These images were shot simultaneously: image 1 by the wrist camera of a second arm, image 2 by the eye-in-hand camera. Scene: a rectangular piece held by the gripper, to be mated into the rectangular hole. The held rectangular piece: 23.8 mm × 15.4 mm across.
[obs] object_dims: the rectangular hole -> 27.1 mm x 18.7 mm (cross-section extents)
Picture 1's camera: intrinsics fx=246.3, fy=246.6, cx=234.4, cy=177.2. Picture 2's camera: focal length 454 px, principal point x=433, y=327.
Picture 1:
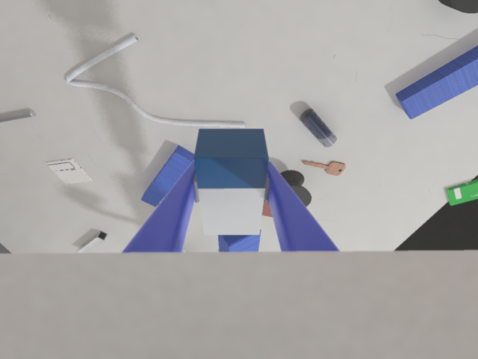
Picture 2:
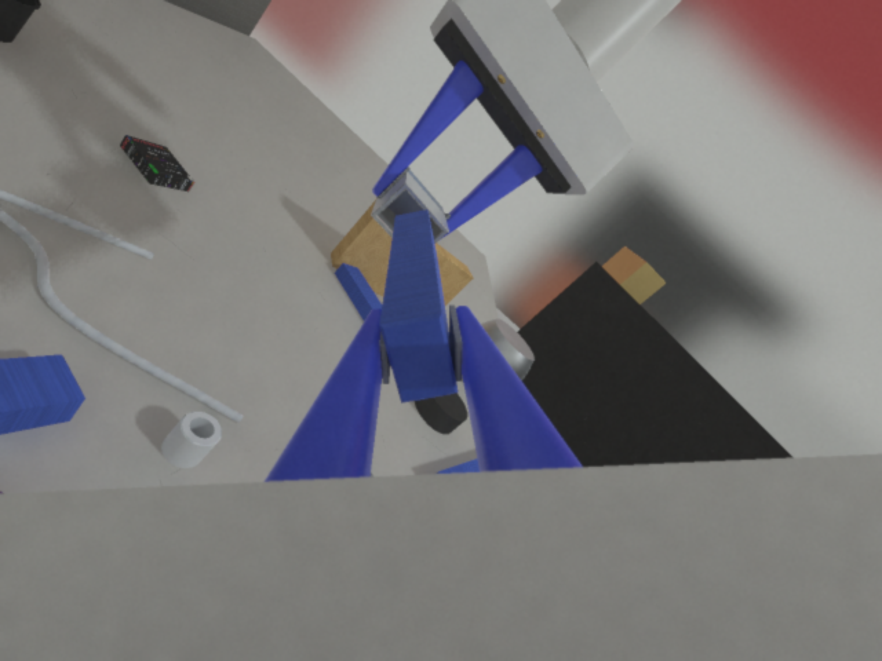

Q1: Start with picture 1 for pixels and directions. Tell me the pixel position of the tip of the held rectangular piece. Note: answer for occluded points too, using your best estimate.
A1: x=239, y=229
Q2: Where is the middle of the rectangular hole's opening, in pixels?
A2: x=231, y=219
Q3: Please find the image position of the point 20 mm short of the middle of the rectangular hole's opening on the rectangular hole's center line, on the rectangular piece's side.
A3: x=231, y=237
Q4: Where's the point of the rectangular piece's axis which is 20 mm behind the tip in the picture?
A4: x=238, y=245
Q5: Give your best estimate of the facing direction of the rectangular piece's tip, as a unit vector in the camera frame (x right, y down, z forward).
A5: [0.00, -0.73, -0.68]
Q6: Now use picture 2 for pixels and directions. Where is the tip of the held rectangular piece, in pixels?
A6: x=416, y=236
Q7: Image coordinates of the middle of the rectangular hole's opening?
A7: x=410, y=223
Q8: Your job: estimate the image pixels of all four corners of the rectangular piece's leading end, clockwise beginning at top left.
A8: x=397, y=216, x=426, y=211, x=435, y=255, x=407, y=261
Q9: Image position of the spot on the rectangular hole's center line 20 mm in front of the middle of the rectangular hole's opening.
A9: x=410, y=234
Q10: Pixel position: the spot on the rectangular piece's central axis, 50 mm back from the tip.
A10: x=417, y=272
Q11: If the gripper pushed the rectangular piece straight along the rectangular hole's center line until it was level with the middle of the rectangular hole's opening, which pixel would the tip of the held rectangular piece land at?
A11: x=416, y=230
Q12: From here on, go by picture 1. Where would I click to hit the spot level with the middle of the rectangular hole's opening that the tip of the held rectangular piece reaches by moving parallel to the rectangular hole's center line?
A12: x=239, y=218
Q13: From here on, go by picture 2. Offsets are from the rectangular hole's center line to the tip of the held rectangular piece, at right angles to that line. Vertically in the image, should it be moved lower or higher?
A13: Higher
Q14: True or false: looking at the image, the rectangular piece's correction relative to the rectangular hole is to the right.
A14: False
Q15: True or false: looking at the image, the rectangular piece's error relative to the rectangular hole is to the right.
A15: True
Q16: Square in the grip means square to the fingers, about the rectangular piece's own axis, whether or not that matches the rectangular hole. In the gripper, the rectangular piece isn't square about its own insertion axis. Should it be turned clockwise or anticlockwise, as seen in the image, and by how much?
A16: clockwise, 10°
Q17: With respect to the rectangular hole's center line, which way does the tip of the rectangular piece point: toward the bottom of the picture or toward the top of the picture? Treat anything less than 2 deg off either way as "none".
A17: none
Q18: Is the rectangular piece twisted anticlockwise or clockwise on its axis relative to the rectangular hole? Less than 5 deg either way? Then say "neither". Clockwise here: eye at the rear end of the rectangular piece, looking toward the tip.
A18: clockwise
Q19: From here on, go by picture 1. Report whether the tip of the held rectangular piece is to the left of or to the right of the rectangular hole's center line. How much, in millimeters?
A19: right, 4.7 mm
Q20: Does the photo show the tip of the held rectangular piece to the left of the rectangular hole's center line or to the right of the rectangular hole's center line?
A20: right
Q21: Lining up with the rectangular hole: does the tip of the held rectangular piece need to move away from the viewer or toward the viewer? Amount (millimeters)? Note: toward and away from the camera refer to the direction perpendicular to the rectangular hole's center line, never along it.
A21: toward, 0.2 mm
